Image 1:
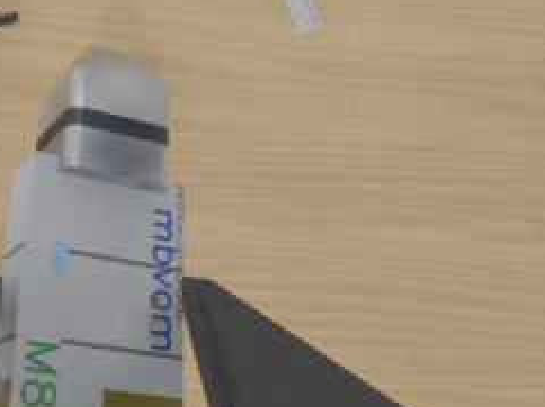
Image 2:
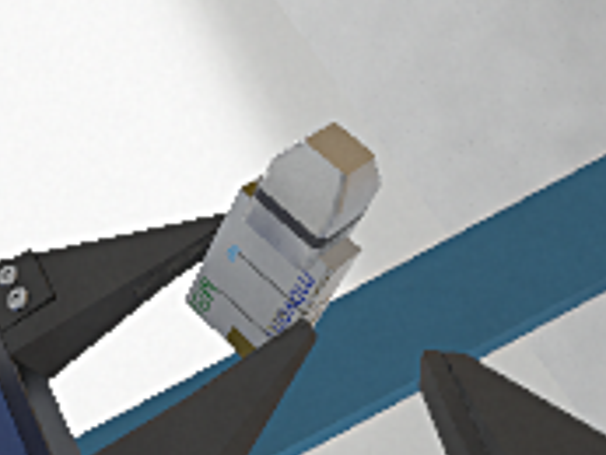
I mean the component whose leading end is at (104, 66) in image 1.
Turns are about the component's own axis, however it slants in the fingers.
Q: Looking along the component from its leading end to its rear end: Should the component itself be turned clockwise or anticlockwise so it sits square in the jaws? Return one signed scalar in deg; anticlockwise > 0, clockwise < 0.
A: -22
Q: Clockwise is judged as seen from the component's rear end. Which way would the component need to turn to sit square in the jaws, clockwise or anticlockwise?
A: anticlockwise
